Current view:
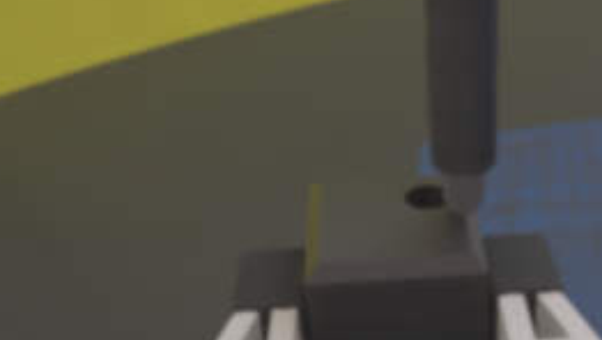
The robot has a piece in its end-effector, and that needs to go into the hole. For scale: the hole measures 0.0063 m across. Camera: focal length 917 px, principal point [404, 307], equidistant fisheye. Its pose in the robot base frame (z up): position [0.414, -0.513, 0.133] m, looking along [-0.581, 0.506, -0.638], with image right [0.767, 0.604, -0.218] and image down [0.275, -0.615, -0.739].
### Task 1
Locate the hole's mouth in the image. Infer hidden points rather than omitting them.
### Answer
[427, 197]
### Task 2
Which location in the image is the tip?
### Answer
[464, 206]
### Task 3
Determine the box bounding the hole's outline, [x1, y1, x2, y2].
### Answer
[404, 184, 449, 209]
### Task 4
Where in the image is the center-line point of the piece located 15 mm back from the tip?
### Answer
[463, 110]
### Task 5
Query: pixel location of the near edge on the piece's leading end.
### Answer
[464, 214]
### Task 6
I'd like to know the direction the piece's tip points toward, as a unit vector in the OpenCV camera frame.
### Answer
[0.05, 0.72, 0.69]
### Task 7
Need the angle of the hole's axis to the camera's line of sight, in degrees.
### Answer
57
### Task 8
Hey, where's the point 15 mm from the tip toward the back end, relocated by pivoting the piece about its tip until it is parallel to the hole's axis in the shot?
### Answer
[463, 106]
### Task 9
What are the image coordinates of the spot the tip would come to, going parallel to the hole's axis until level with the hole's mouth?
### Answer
[464, 207]
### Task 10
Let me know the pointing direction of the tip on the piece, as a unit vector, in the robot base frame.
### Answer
[-0.16, -0.07, -0.98]
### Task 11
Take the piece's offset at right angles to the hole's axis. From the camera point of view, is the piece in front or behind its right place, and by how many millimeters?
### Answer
In front, 3 mm
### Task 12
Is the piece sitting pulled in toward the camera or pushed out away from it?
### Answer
Pulled in toward the camera, 3 mm.
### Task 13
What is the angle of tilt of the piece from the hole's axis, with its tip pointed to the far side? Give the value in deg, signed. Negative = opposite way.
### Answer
4
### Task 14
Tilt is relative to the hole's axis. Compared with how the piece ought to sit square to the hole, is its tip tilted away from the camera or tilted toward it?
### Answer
Away from the camera
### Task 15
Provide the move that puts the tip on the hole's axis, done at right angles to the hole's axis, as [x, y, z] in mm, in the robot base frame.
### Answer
[-5.7, -0.7, 0.8]
